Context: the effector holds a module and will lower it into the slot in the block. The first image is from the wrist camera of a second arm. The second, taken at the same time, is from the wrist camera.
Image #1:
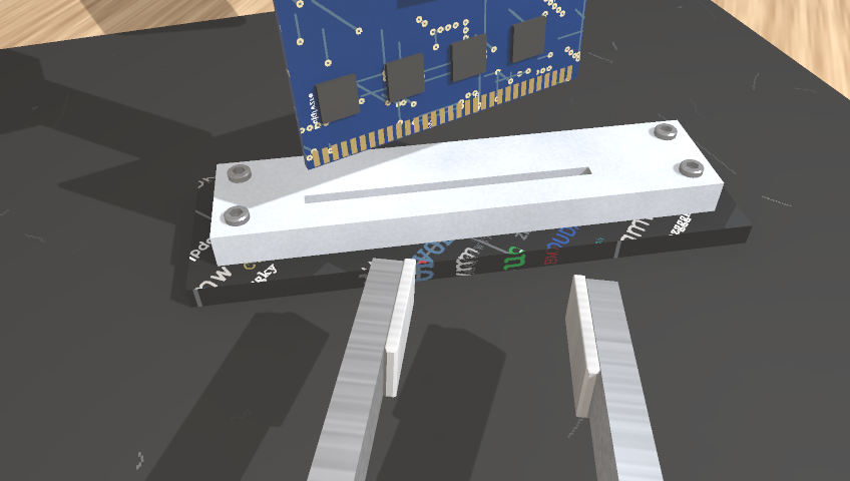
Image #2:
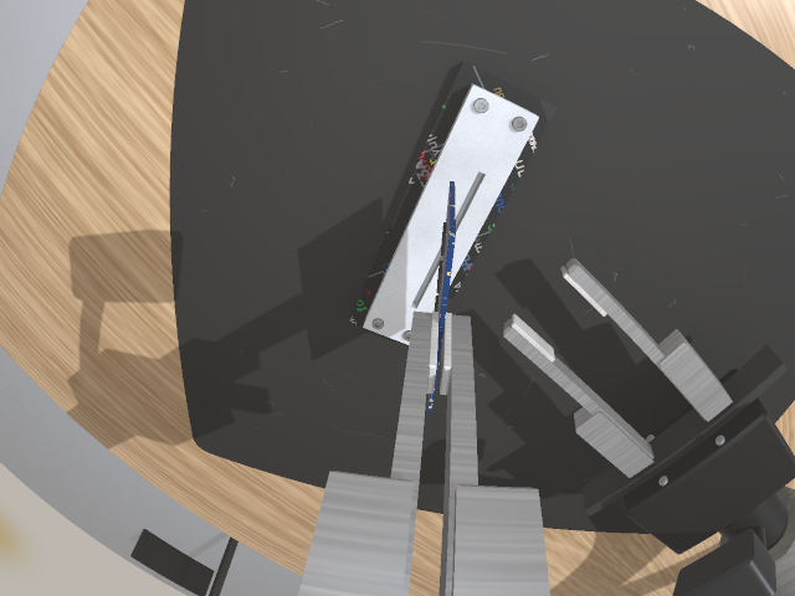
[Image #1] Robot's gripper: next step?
Twist the module 19° clockwise, as seen from its back end. Then guide it straight in.
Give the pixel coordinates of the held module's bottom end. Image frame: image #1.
x=449, y=119
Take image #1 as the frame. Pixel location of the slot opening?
x=450, y=184
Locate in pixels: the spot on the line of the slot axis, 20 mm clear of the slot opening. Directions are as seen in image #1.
x=451, y=108
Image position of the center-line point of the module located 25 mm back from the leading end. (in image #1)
x=447, y=7
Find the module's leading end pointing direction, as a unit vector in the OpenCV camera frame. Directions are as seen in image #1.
[0.04, 0.72, 0.69]
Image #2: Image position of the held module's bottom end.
x=443, y=265
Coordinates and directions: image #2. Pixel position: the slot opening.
x=445, y=245
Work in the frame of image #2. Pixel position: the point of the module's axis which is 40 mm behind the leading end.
x=440, y=336
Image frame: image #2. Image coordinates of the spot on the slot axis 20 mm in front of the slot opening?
x=444, y=269
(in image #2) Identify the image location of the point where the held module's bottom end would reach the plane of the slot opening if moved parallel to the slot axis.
x=444, y=245
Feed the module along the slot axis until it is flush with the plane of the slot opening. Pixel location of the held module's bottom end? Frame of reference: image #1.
x=448, y=183
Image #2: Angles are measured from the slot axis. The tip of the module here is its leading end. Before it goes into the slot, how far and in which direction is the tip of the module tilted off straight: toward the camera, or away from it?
2° toward the camera
